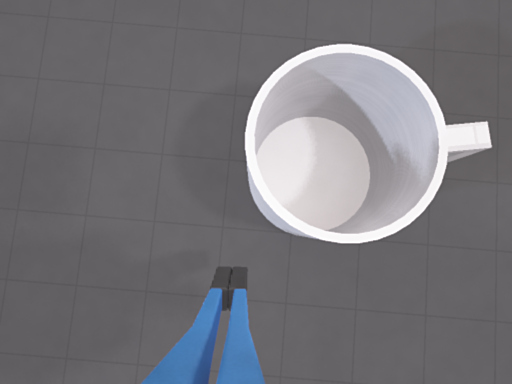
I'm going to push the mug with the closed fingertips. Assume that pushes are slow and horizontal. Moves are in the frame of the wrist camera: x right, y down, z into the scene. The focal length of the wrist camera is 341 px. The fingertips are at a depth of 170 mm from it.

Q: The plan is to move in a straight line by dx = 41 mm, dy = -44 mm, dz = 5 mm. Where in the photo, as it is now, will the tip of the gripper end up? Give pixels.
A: (312, 187)

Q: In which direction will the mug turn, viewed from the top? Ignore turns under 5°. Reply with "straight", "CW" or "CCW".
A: straight
